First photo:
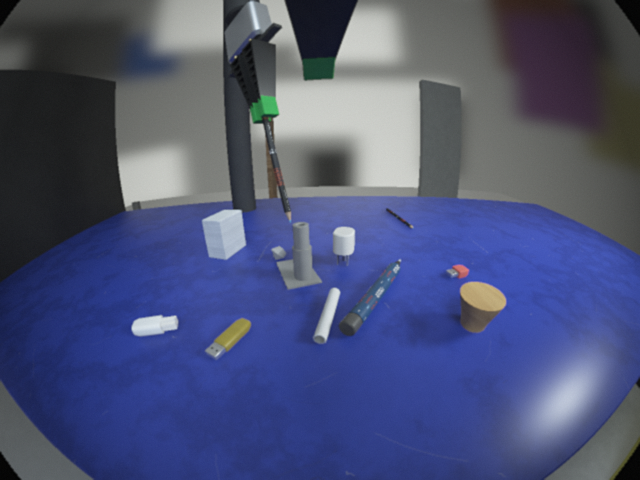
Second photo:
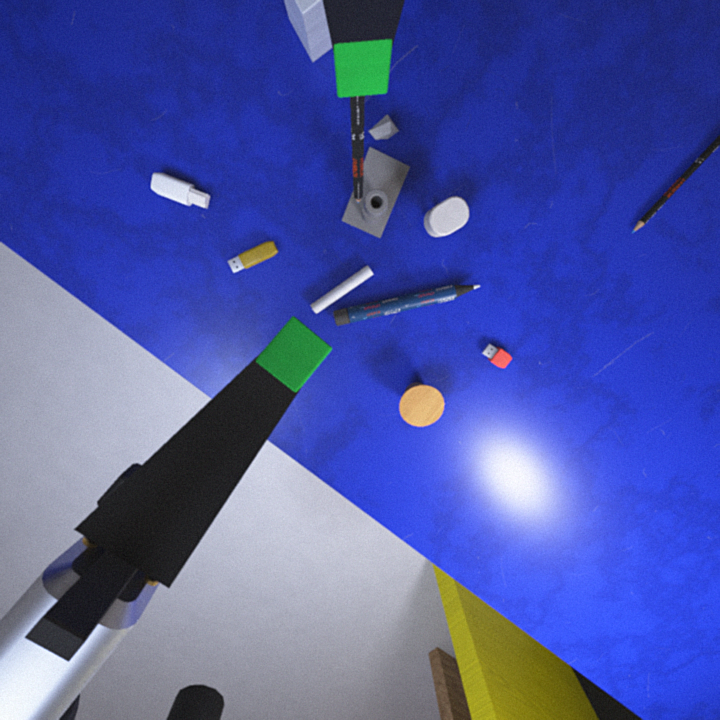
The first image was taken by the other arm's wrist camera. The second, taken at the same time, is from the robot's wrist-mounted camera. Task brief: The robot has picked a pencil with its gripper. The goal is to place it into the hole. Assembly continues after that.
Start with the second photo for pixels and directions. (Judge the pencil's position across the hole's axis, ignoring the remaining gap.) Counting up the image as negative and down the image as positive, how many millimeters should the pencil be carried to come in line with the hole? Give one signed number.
-1.4 mm
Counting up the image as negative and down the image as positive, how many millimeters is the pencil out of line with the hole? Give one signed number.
+1.4 mm
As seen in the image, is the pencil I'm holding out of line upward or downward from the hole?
downward
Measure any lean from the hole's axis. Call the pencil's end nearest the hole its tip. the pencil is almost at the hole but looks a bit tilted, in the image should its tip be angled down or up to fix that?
its tip should be angled up.
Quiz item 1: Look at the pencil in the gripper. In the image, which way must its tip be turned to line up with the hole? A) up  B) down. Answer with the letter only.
A
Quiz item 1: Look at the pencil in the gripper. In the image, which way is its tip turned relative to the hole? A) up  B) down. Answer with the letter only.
B
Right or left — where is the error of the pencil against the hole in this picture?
Left
